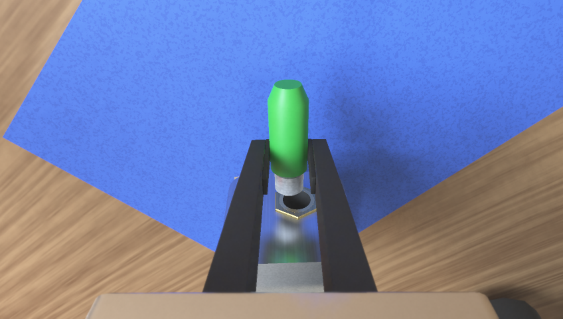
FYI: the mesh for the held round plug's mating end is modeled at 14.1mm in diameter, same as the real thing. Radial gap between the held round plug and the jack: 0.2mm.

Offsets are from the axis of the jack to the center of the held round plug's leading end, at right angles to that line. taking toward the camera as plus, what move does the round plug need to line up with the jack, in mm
-2.7 mm
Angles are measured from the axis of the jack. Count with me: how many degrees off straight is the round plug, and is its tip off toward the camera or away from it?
4.4 degrees, toward the camera.
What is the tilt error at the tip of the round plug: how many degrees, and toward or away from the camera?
4.4° toward the camera
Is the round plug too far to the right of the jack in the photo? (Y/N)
N
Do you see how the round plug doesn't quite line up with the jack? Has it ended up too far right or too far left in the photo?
It's ended up too far left.
